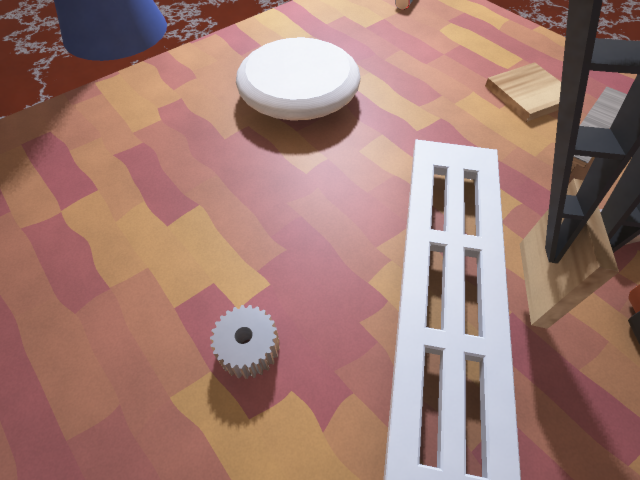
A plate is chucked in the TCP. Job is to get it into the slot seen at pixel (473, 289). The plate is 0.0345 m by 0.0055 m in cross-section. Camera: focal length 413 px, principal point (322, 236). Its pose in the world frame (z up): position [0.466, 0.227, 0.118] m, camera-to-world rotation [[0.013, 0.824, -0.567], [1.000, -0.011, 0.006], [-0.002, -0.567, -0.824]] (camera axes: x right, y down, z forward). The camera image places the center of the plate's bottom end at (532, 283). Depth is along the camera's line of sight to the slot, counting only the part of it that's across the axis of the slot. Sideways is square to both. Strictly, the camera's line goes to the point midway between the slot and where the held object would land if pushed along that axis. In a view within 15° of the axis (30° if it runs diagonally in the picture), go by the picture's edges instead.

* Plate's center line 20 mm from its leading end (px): (564, 251)
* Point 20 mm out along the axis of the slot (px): (492, 260)
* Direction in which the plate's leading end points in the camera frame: [-0.11, 0.61, 0.79]
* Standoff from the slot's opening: 3.4 mm
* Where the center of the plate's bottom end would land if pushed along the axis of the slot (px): (528, 288)
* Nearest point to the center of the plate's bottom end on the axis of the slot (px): (476, 285)
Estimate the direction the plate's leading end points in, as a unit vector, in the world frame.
[0.05, -0.12, -0.99]
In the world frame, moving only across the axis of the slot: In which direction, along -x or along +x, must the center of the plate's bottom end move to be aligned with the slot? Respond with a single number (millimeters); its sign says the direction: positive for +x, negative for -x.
+0.3
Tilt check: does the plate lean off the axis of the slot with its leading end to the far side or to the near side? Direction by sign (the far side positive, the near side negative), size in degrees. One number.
-7
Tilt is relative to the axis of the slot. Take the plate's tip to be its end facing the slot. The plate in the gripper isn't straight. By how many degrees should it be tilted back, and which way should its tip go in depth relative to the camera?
7°, tip away from the camera
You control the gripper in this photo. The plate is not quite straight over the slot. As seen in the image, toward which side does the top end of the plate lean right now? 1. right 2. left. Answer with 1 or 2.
1
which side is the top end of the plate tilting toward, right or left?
right
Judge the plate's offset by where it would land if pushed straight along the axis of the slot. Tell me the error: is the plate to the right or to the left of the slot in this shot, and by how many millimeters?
To the right, 14.2 millimeters
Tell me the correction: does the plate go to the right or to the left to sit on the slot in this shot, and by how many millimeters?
To the left, 14.2 millimeters
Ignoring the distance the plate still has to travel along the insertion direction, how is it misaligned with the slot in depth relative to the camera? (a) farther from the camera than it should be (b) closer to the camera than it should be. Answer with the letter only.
a
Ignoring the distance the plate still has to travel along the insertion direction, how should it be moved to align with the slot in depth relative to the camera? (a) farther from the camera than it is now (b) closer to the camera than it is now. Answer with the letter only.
b
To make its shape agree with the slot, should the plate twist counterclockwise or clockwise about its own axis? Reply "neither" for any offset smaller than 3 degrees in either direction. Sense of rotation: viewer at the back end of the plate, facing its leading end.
neither
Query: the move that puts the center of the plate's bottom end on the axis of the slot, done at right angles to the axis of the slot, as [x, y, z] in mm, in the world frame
[0.3, -20.0, 0.0]
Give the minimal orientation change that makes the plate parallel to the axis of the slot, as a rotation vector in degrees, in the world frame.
[7, 3, 0]
